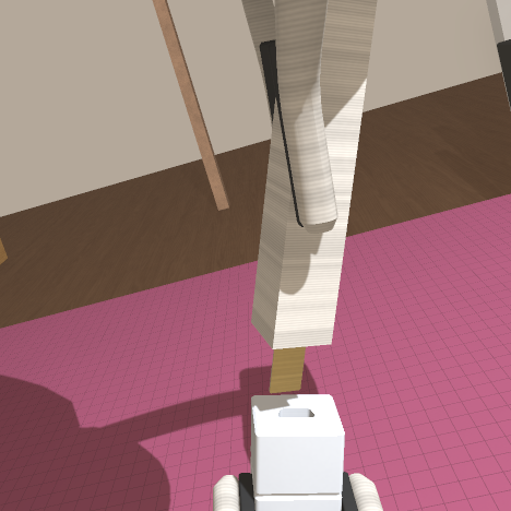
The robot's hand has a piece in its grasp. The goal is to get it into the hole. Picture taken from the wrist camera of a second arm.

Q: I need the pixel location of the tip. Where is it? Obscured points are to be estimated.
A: (283, 389)
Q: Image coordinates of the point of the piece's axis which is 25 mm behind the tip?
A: (299, 251)
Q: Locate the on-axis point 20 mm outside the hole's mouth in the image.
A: (298, 307)
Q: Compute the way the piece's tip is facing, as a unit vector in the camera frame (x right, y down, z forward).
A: [-0.09, 0.98, 0.15]
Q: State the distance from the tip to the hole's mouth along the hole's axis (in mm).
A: 5
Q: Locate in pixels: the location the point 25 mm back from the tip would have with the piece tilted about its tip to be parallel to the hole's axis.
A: (286, 252)
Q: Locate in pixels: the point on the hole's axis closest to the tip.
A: (296, 386)
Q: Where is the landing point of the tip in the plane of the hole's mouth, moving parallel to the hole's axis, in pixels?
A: (282, 415)
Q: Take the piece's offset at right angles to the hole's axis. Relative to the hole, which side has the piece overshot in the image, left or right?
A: Left
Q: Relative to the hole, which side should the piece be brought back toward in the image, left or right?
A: Right
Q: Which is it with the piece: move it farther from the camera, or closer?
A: Move it farther from the camera, 1 mm.
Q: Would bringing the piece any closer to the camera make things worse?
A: Yes
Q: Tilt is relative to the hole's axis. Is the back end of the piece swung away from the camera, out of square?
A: Yes
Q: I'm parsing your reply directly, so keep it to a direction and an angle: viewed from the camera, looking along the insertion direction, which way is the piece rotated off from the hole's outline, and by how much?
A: counterclockwise 18°
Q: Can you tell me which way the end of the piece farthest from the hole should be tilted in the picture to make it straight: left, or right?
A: Left
